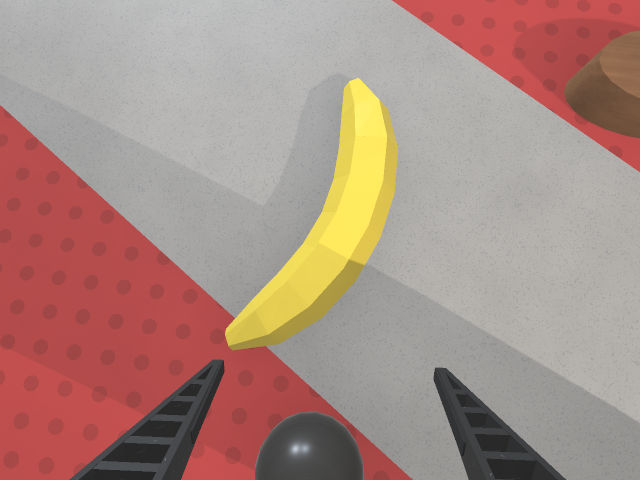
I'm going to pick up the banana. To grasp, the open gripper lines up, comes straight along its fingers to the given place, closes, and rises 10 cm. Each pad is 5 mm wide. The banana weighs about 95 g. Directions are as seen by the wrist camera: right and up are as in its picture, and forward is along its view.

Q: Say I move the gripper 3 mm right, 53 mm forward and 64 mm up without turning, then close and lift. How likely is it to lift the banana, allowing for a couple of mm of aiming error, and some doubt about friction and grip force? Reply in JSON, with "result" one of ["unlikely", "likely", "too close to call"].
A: {"result": "unlikely"}
